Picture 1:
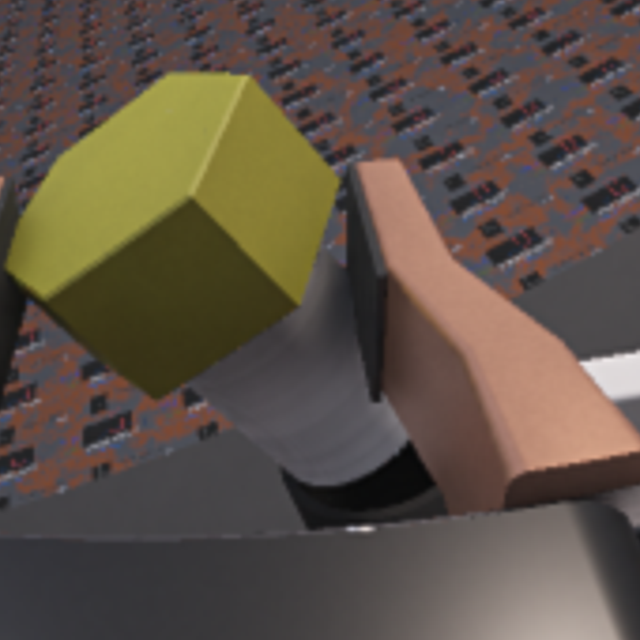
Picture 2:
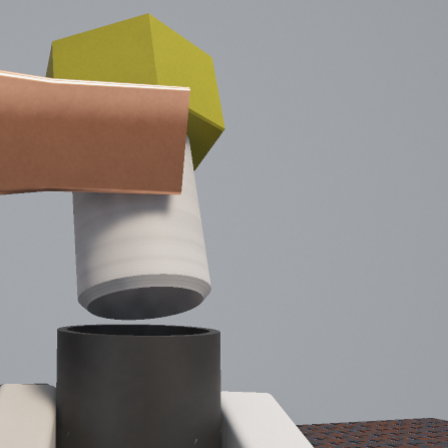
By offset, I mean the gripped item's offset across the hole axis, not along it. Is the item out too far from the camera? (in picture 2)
Yes

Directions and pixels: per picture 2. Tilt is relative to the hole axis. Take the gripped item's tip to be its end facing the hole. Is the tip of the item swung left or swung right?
It's swung right.

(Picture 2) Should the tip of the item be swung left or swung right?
It should be swung left.

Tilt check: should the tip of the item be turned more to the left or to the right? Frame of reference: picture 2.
left

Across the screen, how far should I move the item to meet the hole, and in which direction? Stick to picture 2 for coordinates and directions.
2 mm to the left

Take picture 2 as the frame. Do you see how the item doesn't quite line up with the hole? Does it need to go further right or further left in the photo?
It needs to go further left.

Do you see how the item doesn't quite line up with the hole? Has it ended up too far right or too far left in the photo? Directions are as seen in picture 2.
It's ended up too far right.

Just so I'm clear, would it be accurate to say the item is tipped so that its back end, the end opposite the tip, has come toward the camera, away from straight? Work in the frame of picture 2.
No
